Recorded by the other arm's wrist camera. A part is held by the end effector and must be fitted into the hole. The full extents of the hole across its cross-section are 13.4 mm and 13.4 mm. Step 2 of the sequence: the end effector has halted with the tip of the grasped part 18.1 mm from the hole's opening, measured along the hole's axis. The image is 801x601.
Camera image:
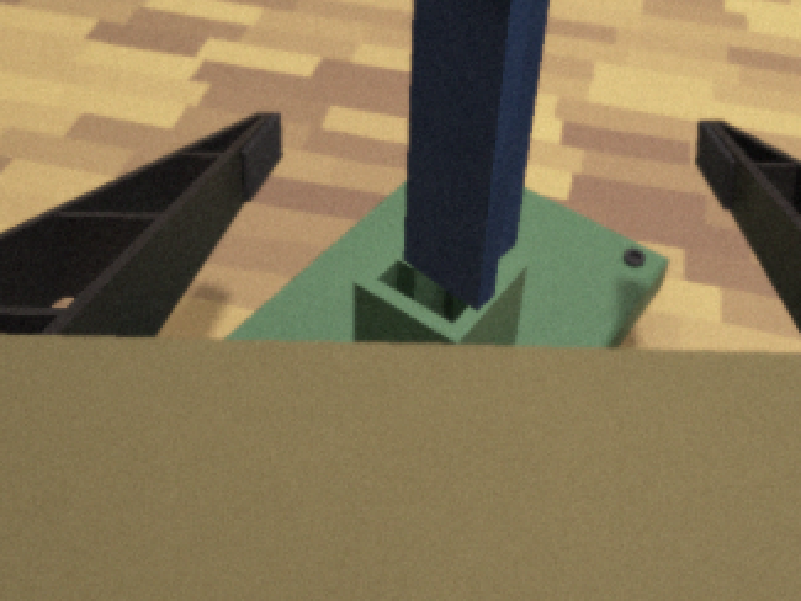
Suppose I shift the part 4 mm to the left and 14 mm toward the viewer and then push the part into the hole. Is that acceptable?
Not yet. That move goes the wrong way. Roll the part 6 degrees anticlockwise, as seen from its back end. Move the part 4 mm to the left and 14 mm away from the viewer. Then push it straight in.
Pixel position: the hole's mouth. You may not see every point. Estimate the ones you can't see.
[441, 273]
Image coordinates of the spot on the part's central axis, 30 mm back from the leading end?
[490, 60]
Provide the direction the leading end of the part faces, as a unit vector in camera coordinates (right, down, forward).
[-0.07, 0.79, 0.61]
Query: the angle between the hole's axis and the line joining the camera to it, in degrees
43 degrees
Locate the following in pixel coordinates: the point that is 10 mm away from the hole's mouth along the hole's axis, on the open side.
[445, 224]
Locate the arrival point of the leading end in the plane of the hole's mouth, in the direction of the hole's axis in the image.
[461, 352]
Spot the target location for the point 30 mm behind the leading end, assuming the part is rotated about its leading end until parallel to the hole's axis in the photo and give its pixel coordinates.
[490, 60]
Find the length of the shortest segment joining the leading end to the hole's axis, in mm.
14 mm
